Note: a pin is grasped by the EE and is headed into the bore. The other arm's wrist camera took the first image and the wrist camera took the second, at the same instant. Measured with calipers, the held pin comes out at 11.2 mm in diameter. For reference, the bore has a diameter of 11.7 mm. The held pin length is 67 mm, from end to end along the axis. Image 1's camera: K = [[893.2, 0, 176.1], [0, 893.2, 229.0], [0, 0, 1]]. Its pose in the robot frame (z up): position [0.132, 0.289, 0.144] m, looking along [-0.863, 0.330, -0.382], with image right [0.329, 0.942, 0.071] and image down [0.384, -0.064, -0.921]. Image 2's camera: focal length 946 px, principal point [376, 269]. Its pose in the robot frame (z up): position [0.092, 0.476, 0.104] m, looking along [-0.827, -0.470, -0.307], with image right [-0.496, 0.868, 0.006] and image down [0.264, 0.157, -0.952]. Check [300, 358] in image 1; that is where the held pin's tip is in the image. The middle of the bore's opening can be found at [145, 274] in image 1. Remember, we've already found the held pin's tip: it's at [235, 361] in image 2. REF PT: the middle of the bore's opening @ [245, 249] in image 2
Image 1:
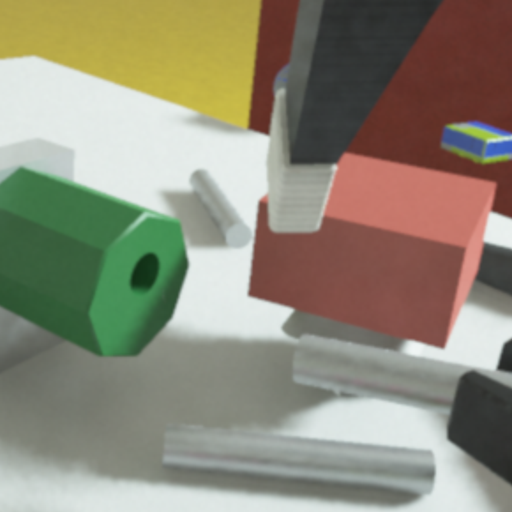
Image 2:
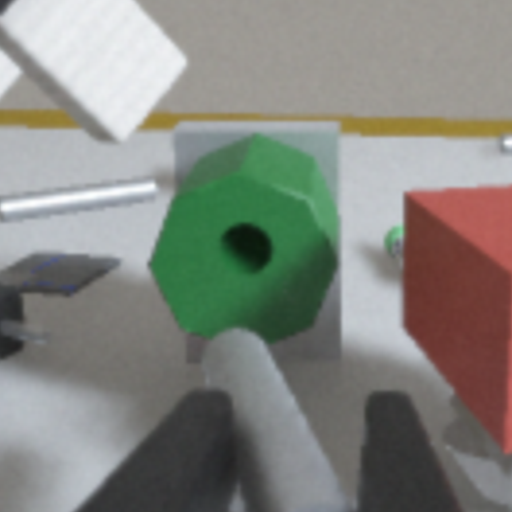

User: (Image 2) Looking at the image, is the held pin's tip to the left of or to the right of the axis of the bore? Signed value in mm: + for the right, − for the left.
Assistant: +3.6
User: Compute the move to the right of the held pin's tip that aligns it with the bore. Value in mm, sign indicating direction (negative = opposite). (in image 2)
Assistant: -3.6
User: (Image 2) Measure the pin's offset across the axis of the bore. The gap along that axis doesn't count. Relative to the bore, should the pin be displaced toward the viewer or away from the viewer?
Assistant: Toward the viewer
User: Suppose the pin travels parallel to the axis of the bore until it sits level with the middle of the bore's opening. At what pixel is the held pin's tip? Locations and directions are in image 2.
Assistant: [255, 276]
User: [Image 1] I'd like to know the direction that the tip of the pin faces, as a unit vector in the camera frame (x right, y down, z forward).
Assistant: [-0.90, -0.13, 0.41]
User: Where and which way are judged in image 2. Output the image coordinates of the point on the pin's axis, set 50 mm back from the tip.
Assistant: [286, 484]
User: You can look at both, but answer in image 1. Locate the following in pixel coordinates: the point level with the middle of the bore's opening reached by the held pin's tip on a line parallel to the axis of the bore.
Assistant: [148, 292]
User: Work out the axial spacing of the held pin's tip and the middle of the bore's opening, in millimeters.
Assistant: 45.8 mm
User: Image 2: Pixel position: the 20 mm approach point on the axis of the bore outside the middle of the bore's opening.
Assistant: [236, 279]
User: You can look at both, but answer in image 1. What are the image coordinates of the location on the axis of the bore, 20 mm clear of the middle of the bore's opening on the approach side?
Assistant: [207, 300]
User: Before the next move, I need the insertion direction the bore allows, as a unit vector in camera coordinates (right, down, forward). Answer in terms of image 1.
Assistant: [-0.78, -0.29, 0.55]
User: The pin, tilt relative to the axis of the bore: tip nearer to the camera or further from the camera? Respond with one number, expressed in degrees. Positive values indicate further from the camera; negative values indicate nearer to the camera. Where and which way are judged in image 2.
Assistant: +9.1
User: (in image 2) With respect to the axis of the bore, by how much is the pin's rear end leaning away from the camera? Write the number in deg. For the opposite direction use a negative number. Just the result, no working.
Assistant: -9.1
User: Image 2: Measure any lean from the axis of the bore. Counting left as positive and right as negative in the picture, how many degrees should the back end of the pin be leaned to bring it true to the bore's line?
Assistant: 10.6°
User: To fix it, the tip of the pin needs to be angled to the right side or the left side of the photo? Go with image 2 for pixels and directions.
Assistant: It needs to be angled to the right side.
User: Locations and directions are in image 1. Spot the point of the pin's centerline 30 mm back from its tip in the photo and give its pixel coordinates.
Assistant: [433, 384]
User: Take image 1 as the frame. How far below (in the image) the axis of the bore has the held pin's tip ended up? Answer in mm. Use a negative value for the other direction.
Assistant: +4.0
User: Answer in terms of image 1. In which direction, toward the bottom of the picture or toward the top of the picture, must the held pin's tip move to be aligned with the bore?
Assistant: up
